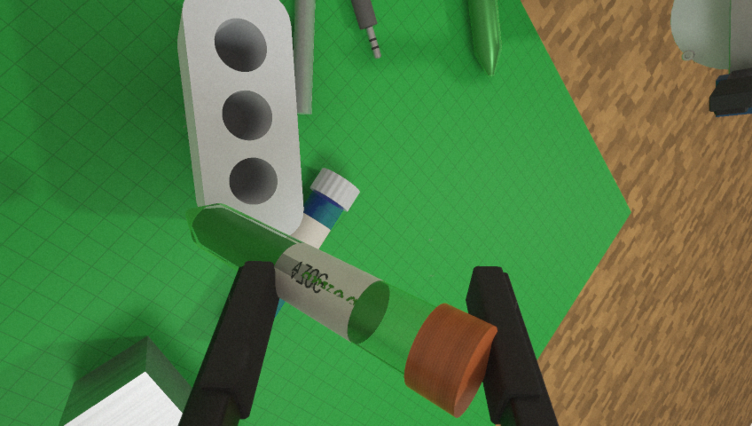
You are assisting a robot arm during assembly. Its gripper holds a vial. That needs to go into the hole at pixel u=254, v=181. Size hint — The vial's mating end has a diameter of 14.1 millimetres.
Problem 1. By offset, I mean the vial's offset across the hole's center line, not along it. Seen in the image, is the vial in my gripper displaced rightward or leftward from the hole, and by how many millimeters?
Leftward, 19.3 mm

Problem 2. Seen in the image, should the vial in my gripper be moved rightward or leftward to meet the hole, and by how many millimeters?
Rightward, 19.3 mm

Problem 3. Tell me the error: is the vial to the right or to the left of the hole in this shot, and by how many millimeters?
To the left, 19.3 millimeters

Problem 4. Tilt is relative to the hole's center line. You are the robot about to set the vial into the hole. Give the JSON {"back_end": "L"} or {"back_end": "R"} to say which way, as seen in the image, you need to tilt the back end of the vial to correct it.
{"back_end": "L"}

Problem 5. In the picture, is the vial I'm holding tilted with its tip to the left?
Yes

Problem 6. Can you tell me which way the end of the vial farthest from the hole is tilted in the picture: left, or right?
Right

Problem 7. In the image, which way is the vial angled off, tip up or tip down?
Tip up

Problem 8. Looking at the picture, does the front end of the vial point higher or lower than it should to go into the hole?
higher

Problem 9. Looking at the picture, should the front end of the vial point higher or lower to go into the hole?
lower

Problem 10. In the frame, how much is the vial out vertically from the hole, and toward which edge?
8.8 mm, toward the bottom edge
